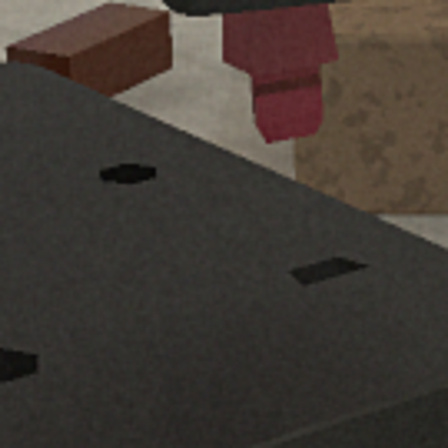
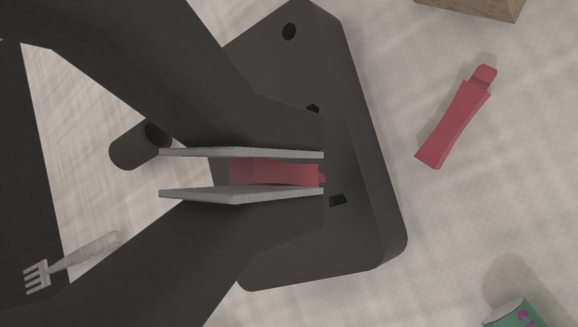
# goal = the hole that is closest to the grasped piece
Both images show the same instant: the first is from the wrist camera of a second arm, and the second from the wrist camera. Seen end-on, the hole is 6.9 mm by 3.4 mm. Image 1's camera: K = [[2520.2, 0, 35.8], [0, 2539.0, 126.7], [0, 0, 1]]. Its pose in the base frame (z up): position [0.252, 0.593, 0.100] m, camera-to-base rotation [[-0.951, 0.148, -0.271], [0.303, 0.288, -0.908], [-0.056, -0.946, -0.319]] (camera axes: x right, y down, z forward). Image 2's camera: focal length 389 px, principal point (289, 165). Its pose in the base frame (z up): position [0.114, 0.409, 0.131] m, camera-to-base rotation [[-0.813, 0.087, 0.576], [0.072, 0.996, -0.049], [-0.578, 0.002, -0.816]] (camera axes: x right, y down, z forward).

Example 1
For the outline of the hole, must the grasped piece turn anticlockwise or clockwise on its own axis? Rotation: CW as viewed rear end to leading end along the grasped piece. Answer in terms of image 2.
Anticlockwise

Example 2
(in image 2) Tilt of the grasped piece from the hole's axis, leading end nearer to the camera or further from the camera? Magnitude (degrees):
1° nearer

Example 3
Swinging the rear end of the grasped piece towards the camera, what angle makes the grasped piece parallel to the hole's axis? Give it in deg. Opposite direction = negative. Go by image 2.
1

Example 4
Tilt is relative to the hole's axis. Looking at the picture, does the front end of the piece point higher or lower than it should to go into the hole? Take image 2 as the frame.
lower

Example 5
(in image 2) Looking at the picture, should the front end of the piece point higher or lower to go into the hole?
higher
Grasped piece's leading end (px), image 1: (286, 136)
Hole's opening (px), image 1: (325, 270)
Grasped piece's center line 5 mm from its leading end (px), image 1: (281, 78)
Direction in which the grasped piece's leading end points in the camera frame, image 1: [0.11, 0.96, 0.24]
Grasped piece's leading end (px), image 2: (319, 178)
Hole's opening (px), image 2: (336, 199)
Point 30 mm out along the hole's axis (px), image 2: (280, 208)
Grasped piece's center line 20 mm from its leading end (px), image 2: (277, 174)
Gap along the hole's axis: 9.4 mm
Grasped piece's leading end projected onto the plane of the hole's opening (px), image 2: (334, 177)
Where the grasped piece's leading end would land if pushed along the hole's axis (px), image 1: (289, 242)
